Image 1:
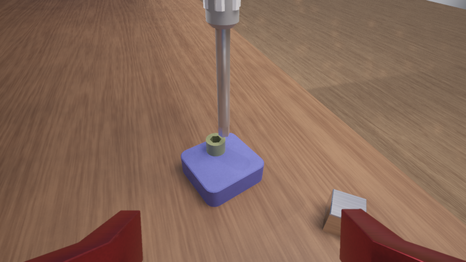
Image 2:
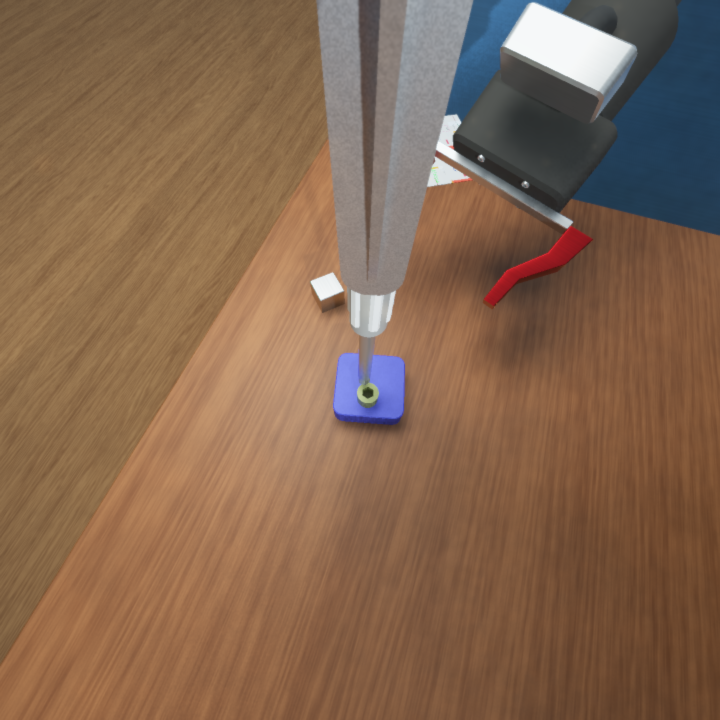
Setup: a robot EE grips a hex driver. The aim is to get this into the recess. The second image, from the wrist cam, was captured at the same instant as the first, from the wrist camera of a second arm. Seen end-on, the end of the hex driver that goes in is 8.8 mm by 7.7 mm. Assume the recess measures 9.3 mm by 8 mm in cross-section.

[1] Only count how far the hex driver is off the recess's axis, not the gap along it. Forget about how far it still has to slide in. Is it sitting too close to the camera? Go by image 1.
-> Yes
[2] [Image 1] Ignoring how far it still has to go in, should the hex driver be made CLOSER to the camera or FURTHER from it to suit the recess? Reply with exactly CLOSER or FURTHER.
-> FURTHER
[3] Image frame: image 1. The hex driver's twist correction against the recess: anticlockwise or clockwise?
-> The twist correction is clockwise.
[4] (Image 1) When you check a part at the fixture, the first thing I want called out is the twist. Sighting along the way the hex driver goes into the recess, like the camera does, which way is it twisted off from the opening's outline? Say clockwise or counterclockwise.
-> counterclockwise
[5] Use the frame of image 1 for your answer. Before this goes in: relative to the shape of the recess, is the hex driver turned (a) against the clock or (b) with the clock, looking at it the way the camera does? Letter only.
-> a
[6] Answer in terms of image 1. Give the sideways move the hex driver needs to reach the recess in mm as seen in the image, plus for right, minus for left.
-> -6.6 mm
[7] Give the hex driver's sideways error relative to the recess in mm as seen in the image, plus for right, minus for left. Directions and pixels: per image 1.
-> +6.6 mm
